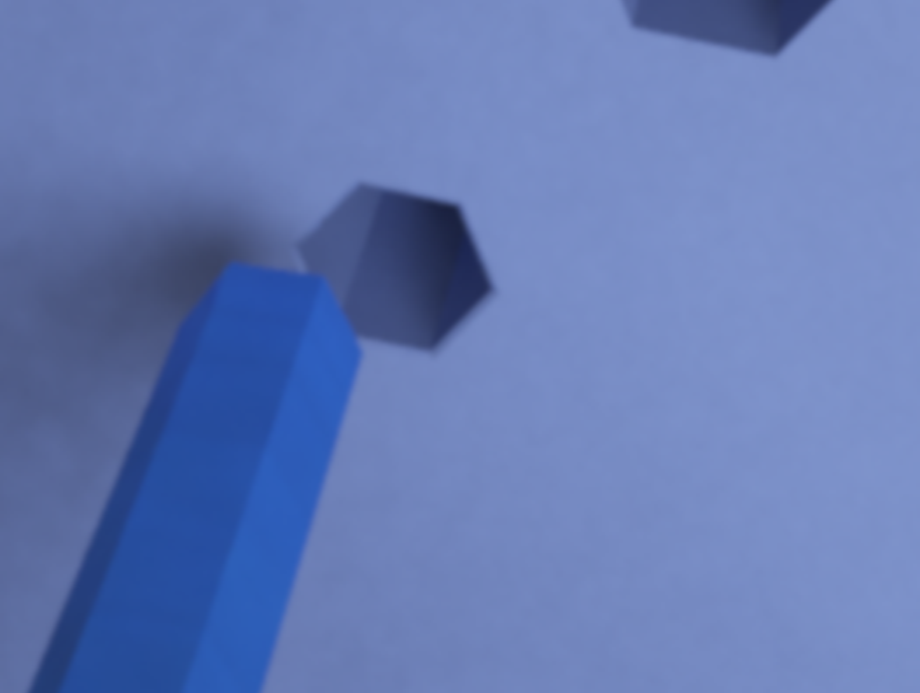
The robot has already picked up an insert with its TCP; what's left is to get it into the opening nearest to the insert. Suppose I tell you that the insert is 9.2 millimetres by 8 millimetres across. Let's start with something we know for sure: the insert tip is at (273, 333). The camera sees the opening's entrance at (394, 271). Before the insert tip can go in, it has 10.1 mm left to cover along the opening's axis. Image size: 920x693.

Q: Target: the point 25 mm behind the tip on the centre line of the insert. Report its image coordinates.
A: (166, 632)
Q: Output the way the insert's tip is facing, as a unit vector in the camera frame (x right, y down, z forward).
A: [0.09, -0.40, 0.91]
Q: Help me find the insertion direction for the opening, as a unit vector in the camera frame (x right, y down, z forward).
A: [0.10, -0.40, 0.91]
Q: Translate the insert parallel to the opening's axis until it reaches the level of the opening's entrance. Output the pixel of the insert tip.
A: (310, 237)
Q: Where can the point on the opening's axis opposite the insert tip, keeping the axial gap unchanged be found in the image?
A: (362, 370)
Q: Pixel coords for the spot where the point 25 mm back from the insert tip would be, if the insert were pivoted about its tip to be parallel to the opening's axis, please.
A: (158, 632)
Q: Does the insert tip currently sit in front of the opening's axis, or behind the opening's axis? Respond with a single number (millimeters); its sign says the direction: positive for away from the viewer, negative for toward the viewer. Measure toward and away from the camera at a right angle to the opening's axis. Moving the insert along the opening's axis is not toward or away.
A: -0.3
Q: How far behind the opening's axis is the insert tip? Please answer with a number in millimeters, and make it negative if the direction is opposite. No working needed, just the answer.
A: -0.3
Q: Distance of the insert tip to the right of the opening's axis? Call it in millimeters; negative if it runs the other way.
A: -4.7
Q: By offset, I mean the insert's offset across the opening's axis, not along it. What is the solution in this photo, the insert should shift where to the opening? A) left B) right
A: B
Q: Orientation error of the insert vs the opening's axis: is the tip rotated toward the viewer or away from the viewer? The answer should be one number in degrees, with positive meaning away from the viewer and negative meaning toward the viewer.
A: 0
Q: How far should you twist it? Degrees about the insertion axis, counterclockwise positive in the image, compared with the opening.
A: -4
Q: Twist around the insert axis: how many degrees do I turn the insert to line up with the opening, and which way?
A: 4°, clockwise
